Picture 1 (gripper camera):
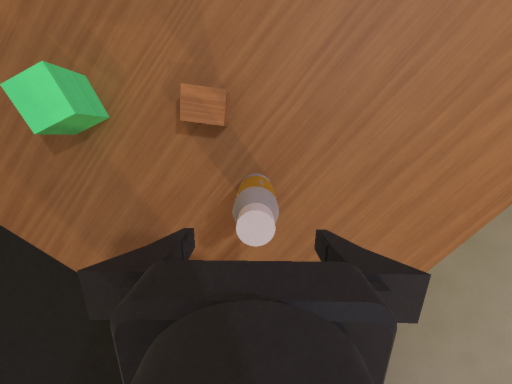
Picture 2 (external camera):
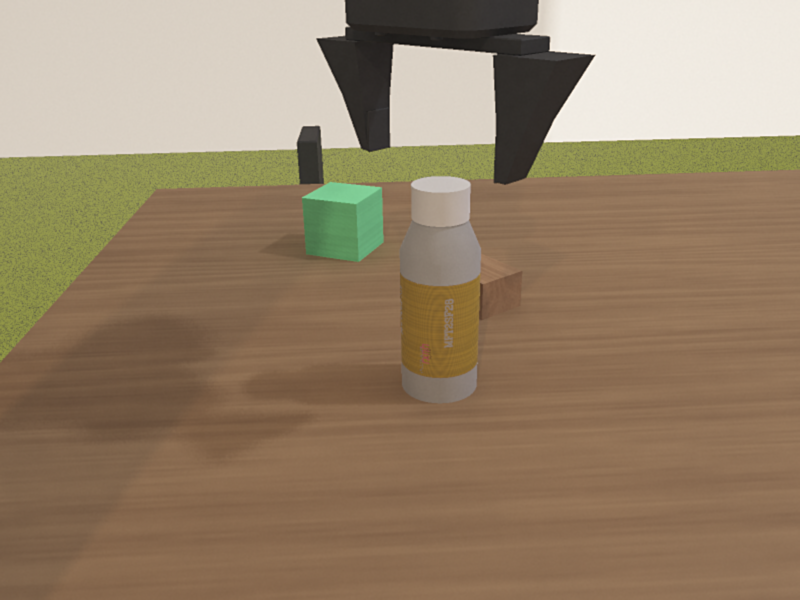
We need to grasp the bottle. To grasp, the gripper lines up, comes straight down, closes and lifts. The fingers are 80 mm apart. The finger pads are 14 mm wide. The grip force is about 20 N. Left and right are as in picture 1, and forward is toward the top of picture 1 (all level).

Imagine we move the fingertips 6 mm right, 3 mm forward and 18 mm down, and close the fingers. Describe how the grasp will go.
It's held firmly, and lifts cleanly.

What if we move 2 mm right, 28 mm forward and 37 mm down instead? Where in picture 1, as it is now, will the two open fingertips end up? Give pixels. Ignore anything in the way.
(207, 184) and (307, 185)

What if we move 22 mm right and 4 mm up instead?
(227, 240) and (351, 241)
